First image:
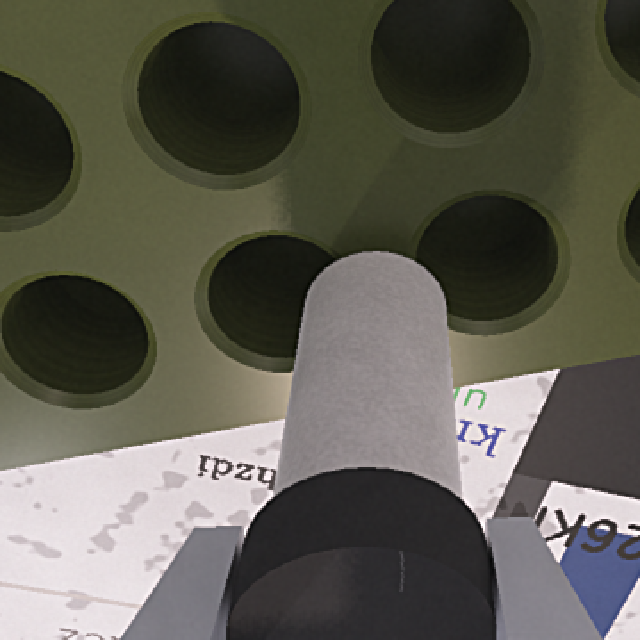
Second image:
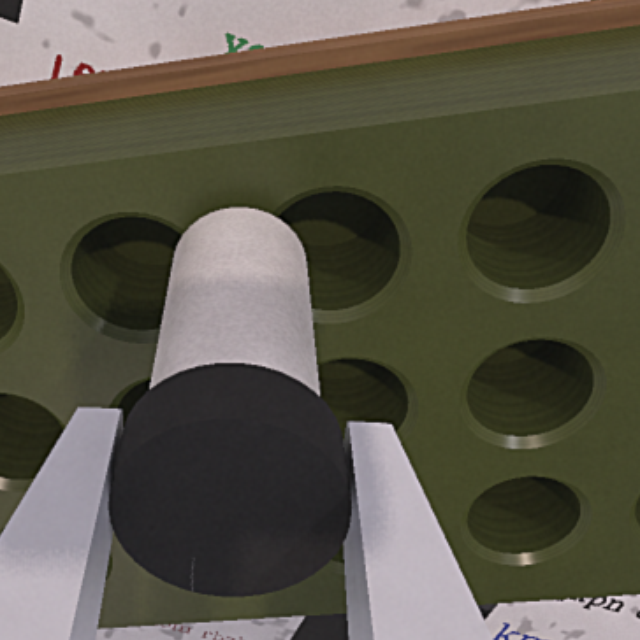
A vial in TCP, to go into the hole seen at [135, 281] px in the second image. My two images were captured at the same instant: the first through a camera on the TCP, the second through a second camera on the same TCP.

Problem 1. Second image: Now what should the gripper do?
Tilt the vial's rear end 2 degrees away from the camera, pivoting on its tip. Move the vial 20 mm left and 9 mm away from the camera. Then guide it straight in.
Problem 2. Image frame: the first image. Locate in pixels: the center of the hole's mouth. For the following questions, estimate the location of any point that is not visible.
(488, 265)
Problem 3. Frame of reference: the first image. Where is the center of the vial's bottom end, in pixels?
(376, 309)
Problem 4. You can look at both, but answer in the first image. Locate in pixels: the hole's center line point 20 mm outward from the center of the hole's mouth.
(501, 325)
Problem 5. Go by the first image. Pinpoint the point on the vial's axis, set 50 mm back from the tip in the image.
(367, 525)
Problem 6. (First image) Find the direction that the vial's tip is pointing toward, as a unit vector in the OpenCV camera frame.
[-0.05, -0.47, 0.88]
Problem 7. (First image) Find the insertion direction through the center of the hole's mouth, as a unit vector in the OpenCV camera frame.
[-0.06, -0.43, 0.90]
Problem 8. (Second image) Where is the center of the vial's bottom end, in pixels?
(239, 266)
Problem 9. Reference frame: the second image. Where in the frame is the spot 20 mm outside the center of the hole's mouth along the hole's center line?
(121, 337)
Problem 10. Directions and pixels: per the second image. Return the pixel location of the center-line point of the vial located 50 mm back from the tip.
(233, 430)
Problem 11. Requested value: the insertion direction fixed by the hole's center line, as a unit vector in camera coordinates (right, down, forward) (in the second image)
[0.04, -0.57, 0.82]
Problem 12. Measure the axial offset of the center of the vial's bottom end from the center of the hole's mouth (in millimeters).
4 mm
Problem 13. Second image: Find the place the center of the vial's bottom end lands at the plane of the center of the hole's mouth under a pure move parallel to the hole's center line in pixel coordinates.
(240, 257)
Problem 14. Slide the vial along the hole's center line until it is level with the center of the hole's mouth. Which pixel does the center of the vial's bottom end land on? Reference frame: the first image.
(376, 298)
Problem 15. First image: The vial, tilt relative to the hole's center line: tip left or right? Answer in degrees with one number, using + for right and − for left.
1
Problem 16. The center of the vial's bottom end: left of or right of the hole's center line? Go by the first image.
left
